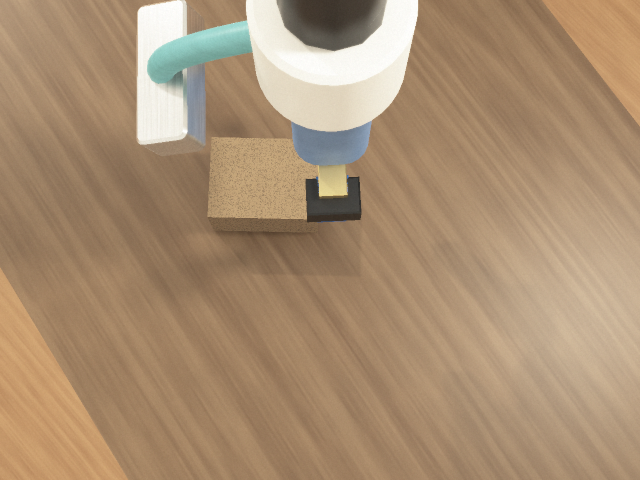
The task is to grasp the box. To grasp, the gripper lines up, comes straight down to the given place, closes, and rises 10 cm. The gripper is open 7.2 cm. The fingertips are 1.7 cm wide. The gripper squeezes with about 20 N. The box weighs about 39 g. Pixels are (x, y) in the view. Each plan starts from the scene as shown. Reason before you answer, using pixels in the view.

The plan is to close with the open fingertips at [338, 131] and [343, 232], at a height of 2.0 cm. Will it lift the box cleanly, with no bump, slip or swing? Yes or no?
Way in: clear.
Between the pads: nothing. They close 0.5 cm to the side of it.
Answer: No

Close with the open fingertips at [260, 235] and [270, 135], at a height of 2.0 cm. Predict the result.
Way in: clear.
The fingers overlap it by 1.9 cm from their tips.
Width at the pads: 5.6 cm
Once gripped, the pads press on it head-on.
Weight: about 39 g
Center of mass: [265, 185], 0.0 cm horizontally from the middle of where it's gripped
The pads can hold that.
Answer: It's held firmly, and lifts cleanly.
